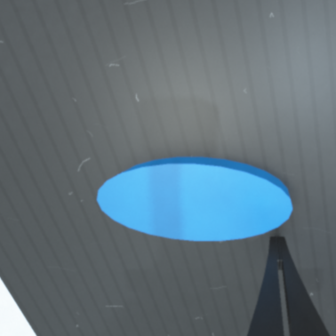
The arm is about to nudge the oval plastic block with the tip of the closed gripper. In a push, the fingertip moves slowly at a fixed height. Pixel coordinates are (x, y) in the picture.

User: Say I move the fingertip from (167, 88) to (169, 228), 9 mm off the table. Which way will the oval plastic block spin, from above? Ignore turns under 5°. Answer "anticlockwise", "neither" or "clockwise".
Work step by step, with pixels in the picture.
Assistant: In the picture, it goes mostly down.
The center of mass is at (198, 198).
The push's line passes left of the center of mass.
Pushing down, left of the center of mass, turns it counterclockwise.
Answer: anticlockwise
